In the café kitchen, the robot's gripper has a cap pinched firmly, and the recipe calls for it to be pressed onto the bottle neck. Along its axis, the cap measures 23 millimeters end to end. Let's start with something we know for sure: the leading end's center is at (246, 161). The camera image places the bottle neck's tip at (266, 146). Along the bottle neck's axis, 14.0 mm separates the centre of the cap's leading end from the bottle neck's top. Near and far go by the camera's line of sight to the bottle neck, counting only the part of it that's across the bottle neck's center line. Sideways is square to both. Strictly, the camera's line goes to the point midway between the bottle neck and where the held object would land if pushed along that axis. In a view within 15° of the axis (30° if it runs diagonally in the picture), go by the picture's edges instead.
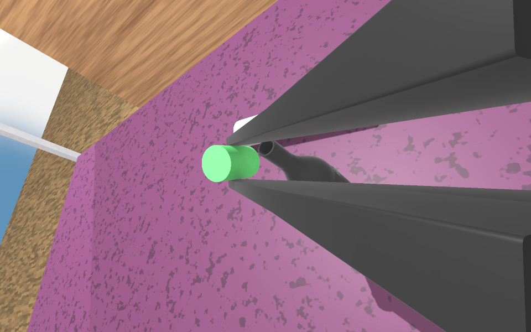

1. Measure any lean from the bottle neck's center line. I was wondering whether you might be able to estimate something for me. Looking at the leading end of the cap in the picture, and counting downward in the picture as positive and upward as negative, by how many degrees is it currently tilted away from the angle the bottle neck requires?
-17°
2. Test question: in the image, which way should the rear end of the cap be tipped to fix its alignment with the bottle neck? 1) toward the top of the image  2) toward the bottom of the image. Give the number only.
1
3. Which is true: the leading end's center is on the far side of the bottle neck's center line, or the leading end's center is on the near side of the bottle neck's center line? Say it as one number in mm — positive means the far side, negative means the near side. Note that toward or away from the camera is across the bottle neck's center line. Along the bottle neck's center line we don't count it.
-8.9
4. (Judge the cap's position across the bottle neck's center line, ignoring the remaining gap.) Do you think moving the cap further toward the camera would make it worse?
Yes
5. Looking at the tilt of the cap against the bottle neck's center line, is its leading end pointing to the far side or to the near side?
far side
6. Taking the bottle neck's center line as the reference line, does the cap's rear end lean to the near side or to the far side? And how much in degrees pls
21 degrees to the near side
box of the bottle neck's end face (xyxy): [257, 137, 274, 156]
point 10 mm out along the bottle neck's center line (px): (254, 138)
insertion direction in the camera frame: [0.59, 0.37, 0.71]
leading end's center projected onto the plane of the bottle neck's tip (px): (263, 172)
